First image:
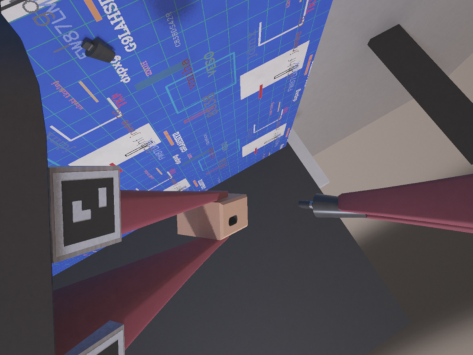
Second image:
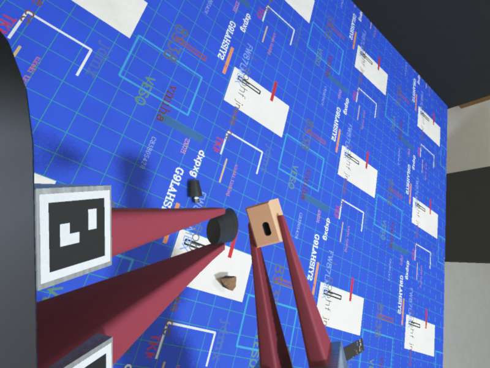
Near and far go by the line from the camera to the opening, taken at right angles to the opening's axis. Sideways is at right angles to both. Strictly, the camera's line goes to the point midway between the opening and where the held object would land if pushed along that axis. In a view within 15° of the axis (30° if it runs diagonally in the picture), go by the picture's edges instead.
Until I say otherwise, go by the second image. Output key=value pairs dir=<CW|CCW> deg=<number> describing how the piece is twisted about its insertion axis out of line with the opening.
dir=CW deg=18
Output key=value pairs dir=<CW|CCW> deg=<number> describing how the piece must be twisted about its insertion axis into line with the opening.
dir=CCW deg=18
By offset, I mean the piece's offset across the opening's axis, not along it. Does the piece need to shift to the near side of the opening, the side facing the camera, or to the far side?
near
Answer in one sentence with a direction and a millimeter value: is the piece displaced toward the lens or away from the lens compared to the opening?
It is displaced 7 mm away from the lens.
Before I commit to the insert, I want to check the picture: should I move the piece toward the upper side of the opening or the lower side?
Move it toward the lower side in the picture.
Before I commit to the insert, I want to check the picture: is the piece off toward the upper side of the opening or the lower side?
It's off toward the upper side in the picture.
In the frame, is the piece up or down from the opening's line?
It's up from the line in the frame.
